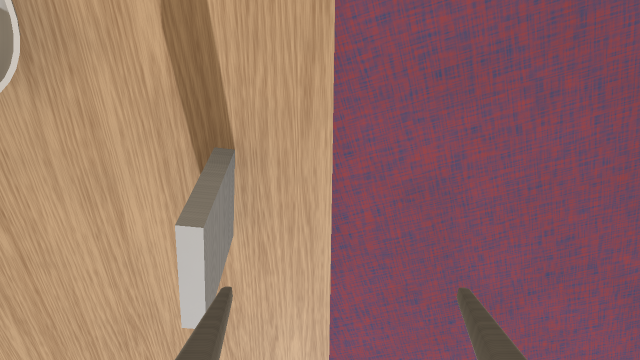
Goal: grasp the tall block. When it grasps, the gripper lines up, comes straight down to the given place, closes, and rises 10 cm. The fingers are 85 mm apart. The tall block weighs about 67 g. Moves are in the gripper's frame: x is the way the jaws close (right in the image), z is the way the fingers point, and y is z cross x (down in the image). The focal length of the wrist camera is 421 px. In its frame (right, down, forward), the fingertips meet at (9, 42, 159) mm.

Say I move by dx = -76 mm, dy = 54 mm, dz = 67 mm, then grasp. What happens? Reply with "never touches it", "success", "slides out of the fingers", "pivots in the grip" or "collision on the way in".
success

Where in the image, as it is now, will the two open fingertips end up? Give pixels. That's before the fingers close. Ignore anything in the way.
(132, 275) and (278, 276)

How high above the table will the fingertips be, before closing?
57 mm
